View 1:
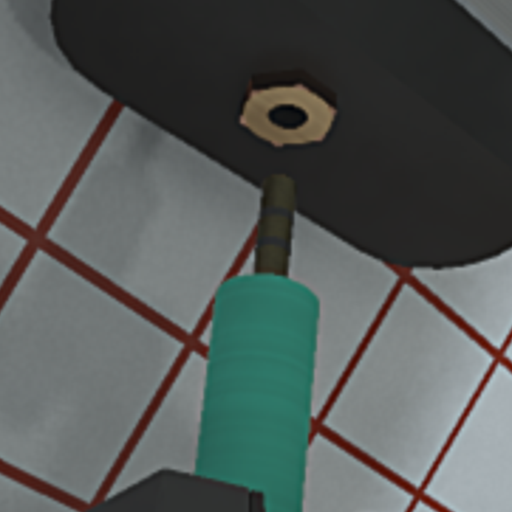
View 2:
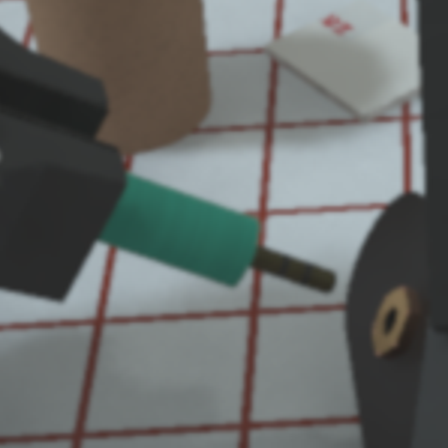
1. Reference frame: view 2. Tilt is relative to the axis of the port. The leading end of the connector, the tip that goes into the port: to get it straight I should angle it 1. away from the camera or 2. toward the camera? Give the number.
1
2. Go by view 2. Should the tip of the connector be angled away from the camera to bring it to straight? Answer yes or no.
yes
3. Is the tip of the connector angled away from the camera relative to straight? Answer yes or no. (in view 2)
no
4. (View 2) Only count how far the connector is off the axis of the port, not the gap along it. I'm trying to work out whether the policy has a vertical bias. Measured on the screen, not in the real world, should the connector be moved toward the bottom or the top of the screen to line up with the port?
Bottom
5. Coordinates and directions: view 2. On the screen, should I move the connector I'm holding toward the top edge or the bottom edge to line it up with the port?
bottom
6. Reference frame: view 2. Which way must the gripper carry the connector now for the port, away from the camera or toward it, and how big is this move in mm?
Toward the camera, 0.9 mm.
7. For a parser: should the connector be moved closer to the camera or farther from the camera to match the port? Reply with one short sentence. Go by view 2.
It should be moved closer to the camera.
